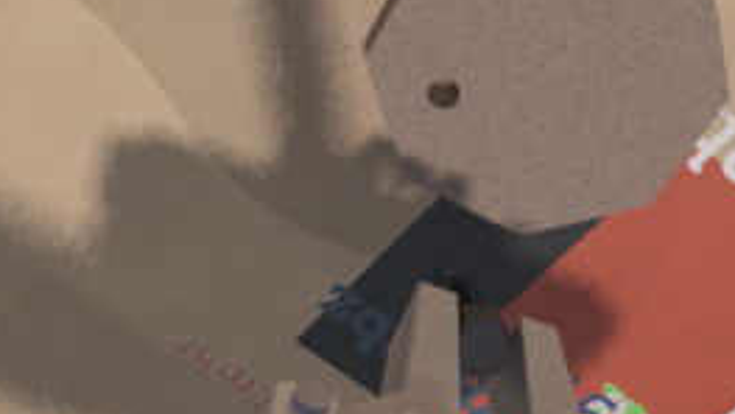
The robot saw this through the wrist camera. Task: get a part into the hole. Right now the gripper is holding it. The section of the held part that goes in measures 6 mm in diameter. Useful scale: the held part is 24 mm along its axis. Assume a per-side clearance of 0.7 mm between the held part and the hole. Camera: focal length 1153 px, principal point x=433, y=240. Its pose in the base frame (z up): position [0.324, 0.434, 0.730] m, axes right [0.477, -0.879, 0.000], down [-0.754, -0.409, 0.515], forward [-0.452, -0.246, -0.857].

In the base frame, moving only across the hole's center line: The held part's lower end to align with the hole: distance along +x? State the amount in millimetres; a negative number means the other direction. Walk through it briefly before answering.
Move right ≈ -0.6 mm, along [0.50, -0.87, 0.00]
Move to the far side ≈ 1.1 mm, along [-0.87, -0.50, 0.00]
x: -0.6 × 0.5 + 1.1 × -0.87 = -1.3 mm
Final answer: -1.3
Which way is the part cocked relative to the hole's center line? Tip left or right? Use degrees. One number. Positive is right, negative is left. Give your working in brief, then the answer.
Tip at x=450, y=274
20 mm back along its center line: x=476, y=336
If it were straight, that would be at x=452, y=347
The difference has a component of 23.9 px right
At about 6.81 px/mm, that's 23.9 / 6.81 = 3.5 mm
Its rear end leans asin(3.5 / 20) = 10° that way, so its tip points left
Final answer: -10
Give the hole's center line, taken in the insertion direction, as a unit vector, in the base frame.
[0.00, 0.00, -1.00]
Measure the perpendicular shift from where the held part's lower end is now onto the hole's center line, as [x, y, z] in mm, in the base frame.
[-1.2, 0.0, 0.0]
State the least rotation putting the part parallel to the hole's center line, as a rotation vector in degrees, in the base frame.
[-6, -9, 0]
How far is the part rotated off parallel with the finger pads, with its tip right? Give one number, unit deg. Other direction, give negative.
-7
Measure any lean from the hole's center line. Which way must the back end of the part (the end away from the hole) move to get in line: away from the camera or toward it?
Away from the camera
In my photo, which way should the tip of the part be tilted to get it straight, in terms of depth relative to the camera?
Toward the camera
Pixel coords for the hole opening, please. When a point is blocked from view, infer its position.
x=443, y=93
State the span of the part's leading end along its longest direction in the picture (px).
36 px
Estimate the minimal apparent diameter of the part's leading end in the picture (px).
31 px
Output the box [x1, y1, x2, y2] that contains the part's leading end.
[433, 258, 467, 289]
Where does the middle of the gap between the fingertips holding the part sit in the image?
x=472, y=337
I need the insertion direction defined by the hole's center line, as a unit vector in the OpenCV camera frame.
[0.00, -0.51, 0.86]
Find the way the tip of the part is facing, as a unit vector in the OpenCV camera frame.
[-0.17, -0.43, 0.89]
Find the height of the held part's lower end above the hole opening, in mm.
74.5 mm
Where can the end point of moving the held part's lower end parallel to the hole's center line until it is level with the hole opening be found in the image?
x=446, y=89
